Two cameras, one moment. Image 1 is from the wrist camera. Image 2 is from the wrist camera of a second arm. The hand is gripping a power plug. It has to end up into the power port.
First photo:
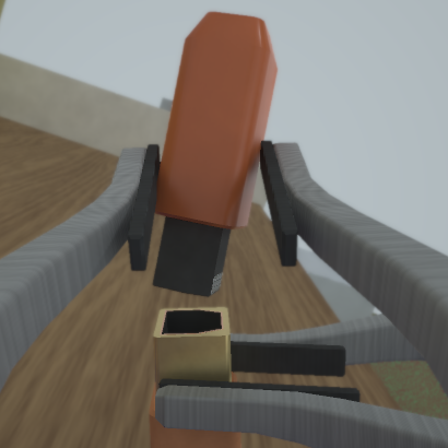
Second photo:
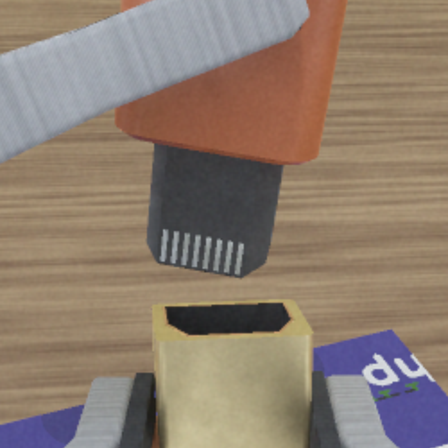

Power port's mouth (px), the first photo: (192, 321)
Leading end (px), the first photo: (187, 288)
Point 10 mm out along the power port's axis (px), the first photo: (190, 272)
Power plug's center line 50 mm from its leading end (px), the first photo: (237, 36)
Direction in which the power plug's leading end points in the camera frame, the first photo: [-0.19, 0.98, 0.01]
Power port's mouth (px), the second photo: (228, 318)
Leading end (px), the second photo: (207, 250)
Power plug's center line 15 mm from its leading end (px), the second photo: (224, 111)
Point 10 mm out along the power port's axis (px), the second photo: (228, 228)
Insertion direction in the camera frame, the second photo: [0.01, 0.90, 0.44]
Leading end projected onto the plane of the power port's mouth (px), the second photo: (208, 318)
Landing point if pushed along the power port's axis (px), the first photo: (189, 325)
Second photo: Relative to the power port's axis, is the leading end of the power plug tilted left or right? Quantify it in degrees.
Left, 8°
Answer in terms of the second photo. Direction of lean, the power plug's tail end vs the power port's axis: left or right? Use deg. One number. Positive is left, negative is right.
-8
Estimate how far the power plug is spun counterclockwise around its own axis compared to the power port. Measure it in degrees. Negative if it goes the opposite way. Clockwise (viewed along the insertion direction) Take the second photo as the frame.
-13
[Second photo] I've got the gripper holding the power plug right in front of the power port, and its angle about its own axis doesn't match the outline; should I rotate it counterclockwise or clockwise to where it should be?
Rotate it 13° counterclockwise.
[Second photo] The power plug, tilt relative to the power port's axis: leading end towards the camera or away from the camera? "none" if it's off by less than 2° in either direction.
Away
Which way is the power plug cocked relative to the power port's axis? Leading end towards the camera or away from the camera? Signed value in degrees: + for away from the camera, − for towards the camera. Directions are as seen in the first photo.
-6
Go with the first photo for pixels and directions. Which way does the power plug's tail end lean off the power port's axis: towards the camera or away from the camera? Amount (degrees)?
Away, 6°
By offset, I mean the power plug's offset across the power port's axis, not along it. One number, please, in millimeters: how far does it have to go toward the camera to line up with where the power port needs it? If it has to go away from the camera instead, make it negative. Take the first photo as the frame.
-2.2 mm
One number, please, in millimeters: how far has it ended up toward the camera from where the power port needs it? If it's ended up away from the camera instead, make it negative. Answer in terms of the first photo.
+2.2 mm
